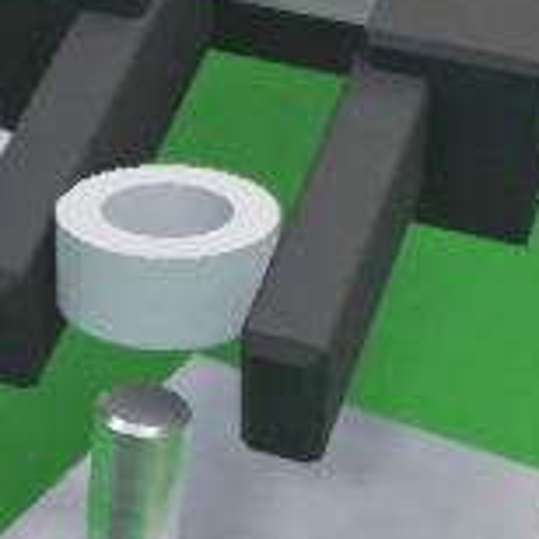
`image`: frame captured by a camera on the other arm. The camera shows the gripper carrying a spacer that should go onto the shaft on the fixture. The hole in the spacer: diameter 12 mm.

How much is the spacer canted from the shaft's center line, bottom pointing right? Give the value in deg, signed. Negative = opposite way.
4
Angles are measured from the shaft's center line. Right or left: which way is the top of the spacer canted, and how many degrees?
Left, 4 degrees
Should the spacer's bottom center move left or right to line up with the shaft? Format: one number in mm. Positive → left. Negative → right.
1
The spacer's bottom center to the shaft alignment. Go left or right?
Left
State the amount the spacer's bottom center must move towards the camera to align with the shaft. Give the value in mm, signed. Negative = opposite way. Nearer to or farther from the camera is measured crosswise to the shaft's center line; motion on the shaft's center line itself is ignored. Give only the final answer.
3
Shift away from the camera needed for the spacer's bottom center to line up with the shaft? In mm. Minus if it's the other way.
-3
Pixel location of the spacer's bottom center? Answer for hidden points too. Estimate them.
(165, 300)
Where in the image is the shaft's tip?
(145, 404)
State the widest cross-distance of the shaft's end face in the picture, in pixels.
83
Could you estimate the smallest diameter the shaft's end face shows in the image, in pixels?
43
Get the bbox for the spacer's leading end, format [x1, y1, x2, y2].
[57, 253, 273, 351]
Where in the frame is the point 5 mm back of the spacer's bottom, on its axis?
(166, 250)
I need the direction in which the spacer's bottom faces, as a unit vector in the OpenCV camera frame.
[0.01, 0.87, 0.49]
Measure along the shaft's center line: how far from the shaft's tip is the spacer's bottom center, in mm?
10 mm
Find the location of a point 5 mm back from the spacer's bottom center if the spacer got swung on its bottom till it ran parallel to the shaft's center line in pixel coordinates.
(170, 251)
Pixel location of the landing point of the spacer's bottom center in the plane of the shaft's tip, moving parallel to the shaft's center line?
(155, 389)
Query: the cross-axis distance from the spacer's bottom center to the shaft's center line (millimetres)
3
